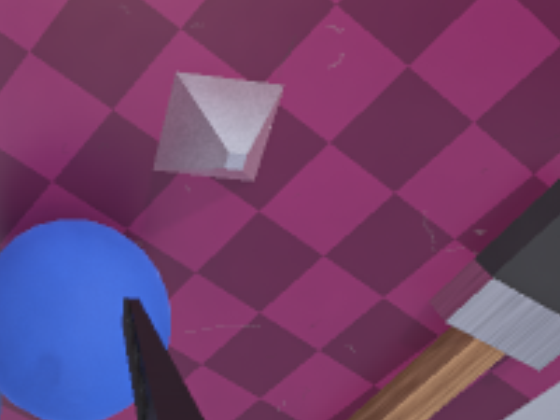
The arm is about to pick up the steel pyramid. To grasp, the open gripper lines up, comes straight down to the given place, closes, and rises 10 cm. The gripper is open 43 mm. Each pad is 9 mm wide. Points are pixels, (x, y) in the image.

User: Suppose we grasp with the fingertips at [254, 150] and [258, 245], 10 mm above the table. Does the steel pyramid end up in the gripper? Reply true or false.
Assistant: false
